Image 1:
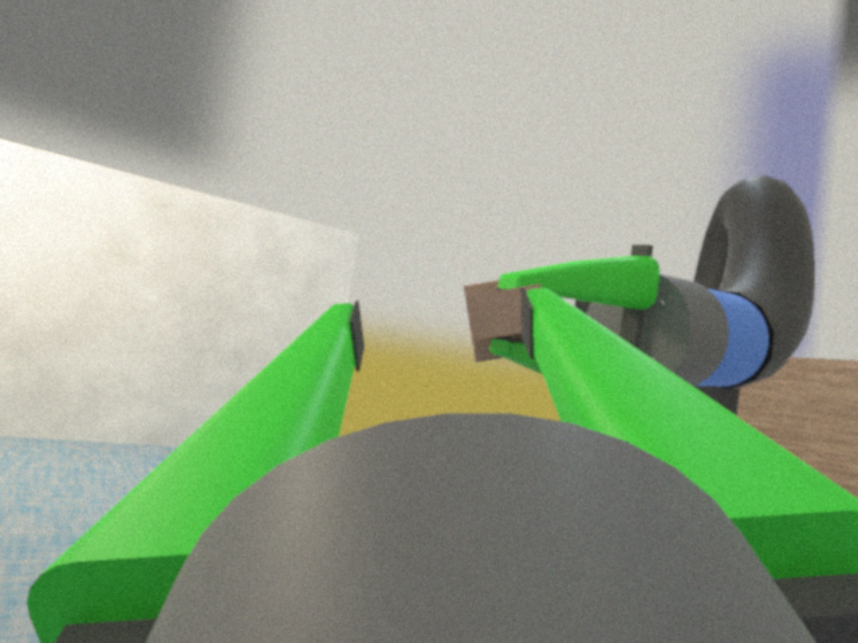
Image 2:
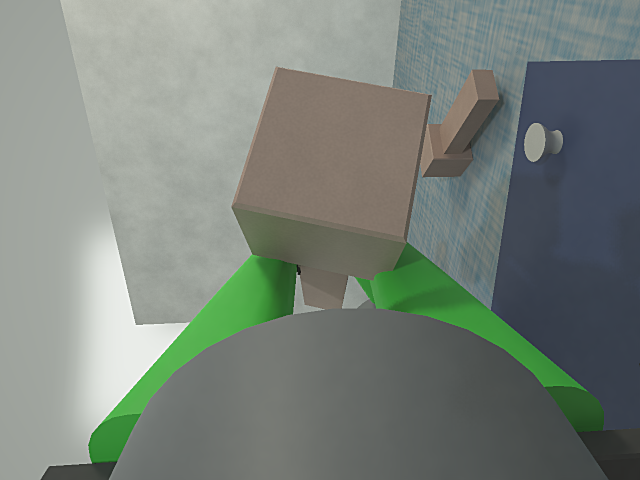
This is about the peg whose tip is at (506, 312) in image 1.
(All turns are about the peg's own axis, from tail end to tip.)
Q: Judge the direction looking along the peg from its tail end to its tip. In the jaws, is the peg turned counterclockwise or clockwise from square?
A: clockwise
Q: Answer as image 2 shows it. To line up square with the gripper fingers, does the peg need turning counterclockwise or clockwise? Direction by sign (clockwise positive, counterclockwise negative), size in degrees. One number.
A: -16
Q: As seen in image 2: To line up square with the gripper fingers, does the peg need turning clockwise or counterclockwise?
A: counterclockwise
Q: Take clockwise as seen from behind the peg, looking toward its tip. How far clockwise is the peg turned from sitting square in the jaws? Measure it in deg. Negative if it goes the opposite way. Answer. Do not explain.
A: +16
